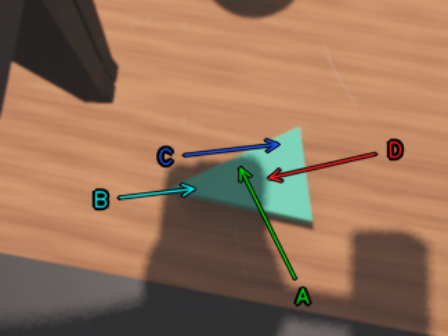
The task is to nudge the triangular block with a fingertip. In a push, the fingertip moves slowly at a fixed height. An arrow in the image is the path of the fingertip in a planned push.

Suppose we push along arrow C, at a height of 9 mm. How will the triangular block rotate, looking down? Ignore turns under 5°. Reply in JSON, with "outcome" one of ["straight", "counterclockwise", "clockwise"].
{"outcome": "clockwise"}

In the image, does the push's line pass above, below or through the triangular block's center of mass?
Above it

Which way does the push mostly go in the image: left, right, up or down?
right
